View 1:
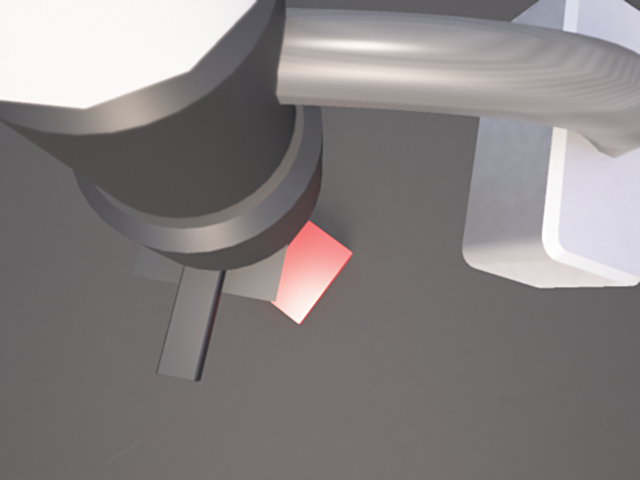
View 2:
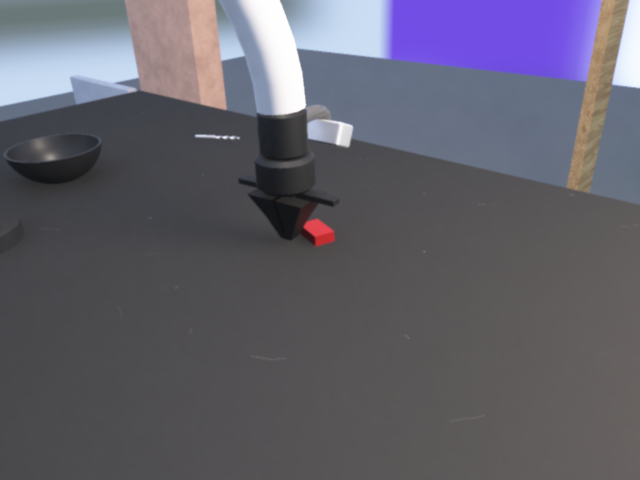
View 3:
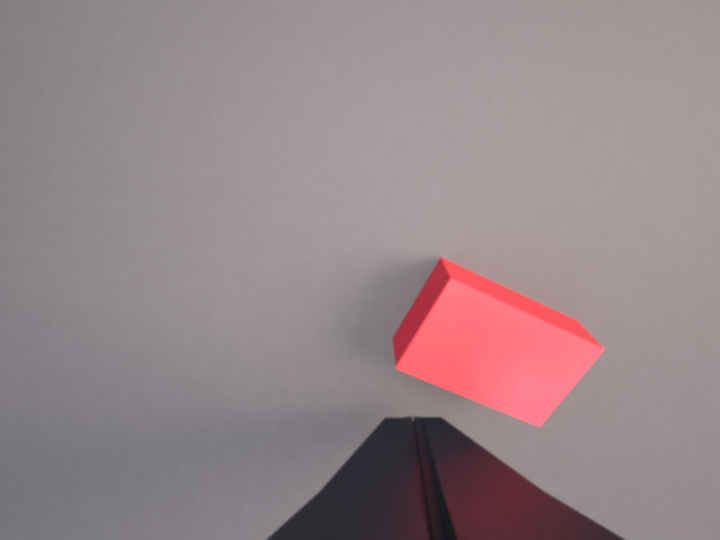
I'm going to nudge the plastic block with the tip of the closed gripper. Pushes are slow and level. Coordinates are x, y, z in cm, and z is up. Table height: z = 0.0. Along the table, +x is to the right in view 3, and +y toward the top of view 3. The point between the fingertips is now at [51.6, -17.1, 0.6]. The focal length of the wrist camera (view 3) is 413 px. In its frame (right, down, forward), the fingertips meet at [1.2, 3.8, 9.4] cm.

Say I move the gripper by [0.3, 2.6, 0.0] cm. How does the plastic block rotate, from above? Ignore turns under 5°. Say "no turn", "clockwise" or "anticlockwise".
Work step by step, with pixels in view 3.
The push goes from [411, 436] to [434, 337].
In view 3, it goes mostly up.
The center of mass is at [490, 343].
The push's line passes left of the center of mass.
Pushing up, left of the center of mass, turns it clockwise.
Answer: clockwise
